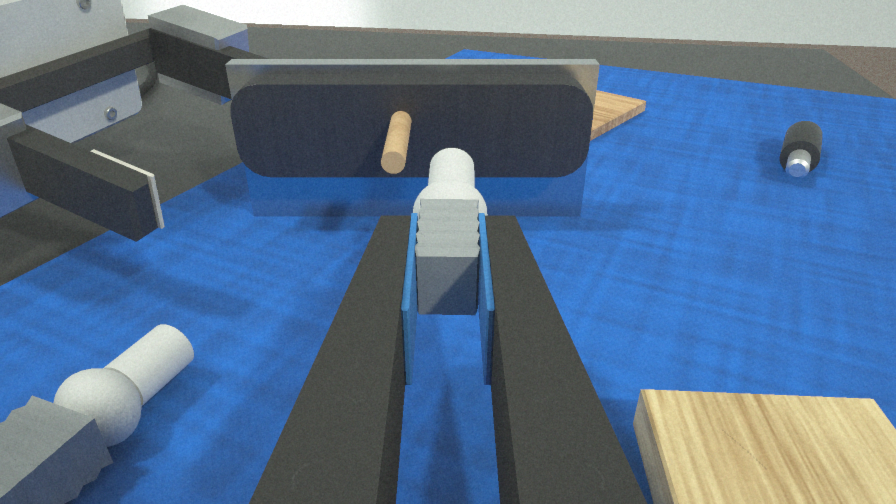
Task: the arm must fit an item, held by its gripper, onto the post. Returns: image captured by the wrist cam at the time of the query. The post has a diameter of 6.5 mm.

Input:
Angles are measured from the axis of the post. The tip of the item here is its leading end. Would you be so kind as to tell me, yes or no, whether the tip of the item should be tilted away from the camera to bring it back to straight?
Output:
Yes
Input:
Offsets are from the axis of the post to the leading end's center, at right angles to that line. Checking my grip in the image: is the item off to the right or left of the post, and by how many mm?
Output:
Right, 15.8 mm
